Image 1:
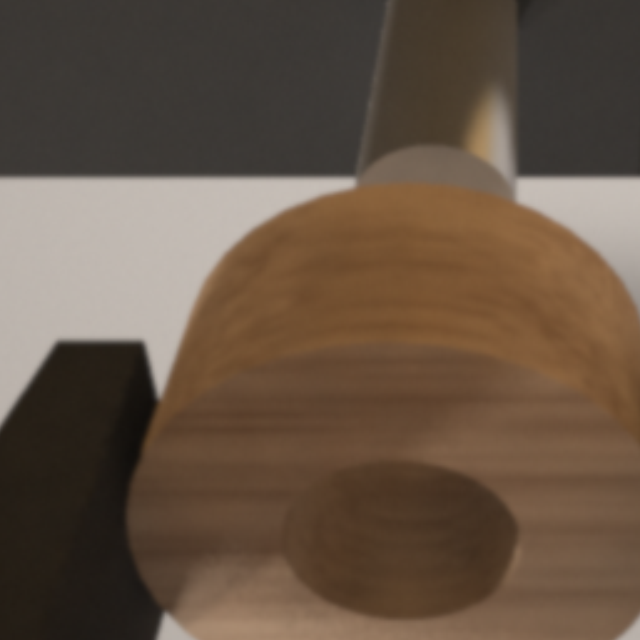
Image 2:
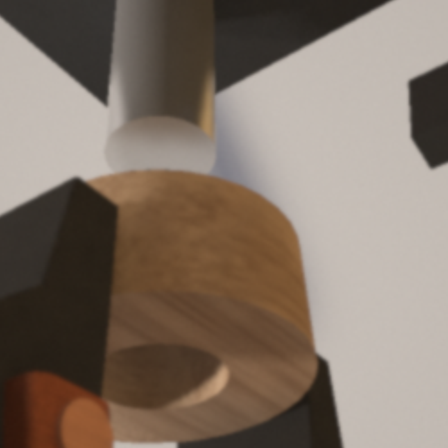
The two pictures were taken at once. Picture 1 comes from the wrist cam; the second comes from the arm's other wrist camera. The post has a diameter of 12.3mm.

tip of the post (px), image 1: (434, 210)
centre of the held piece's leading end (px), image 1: (418, 365)
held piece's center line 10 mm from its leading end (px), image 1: (405, 499)
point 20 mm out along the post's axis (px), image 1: (413, 438)
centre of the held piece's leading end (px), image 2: (155, 264)
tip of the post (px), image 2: (160, 155)
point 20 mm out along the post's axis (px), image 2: (155, 312)
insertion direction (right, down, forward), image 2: [0.00, -0.83, 0.56]
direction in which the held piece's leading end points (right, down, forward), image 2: [-0.05, -0.81, 0.59]
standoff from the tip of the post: 15 mm
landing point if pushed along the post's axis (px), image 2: (159, 154)
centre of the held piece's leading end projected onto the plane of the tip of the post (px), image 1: (432, 211)

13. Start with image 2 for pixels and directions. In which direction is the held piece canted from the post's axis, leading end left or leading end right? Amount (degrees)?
left, 3 degrees

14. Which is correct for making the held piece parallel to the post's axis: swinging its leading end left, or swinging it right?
right

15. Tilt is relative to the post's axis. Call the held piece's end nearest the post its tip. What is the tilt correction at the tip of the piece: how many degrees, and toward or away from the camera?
2° toward the camera

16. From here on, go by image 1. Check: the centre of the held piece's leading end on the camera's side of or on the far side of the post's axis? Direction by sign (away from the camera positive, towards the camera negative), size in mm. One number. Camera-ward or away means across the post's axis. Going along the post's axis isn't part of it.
0

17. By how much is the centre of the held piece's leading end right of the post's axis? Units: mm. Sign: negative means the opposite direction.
0
